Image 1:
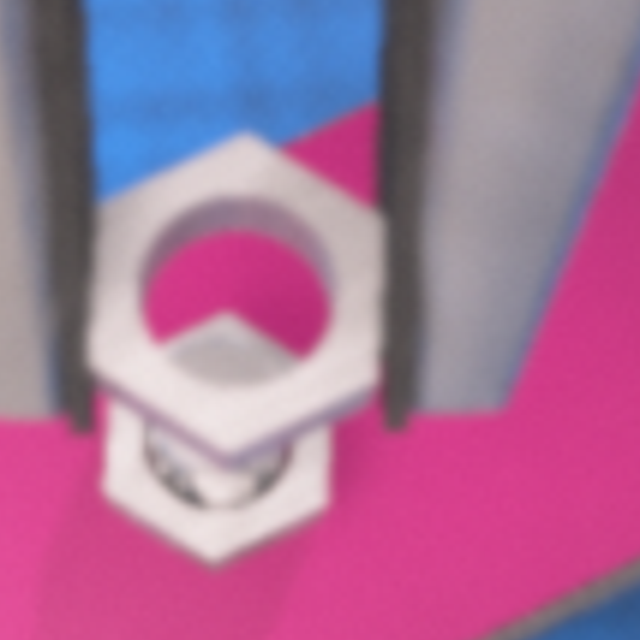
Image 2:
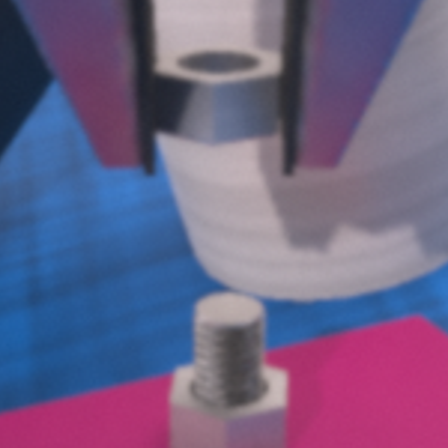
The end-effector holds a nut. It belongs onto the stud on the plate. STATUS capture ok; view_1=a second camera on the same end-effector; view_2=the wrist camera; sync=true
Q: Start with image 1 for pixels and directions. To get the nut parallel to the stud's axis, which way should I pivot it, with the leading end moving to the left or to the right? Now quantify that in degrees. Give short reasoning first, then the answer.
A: Leading end at [237, 322]
10 mm back along its center line: [236, 257]
If it were straight, that would be at [236, 257]
The difference has a component of 0.0 px to the right
At about 31.53 px/mm, that's 0.0 / 31.53 = 0.0 mm
Its tail end leans asin(0.0 / 10) = 0° that way
Final answer: 0°
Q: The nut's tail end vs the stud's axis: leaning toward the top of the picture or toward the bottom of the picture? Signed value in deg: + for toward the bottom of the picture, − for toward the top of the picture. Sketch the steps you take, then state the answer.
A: Leading end at [237, 322]
10 mm back along its center line: [236, 257]
If it were straight, that would be at [236, 257]
The difference has a component of 0.0 px toward the top of the picture
At about 30.4 px/mm, that's 0.0 / 30.4 = 0.0 mm
Its tail end leans asin(0.0 / 10) = 0° that way
Final answer: 0
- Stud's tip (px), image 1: [217, 405]
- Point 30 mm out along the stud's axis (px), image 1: [207, 228]
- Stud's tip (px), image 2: [229, 307]
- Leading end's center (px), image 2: [219, 124]
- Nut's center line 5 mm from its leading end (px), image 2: [219, 63]
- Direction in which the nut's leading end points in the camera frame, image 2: [0.00, 0.95, 0.32]
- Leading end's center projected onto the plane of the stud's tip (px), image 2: [219, 307]
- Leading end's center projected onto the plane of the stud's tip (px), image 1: [238, 404]
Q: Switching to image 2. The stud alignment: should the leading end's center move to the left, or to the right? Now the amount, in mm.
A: Right, 0.9 mm
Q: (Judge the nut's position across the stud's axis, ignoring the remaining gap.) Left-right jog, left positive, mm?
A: -0.9 mm
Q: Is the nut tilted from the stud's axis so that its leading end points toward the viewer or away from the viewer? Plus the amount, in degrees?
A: 0°
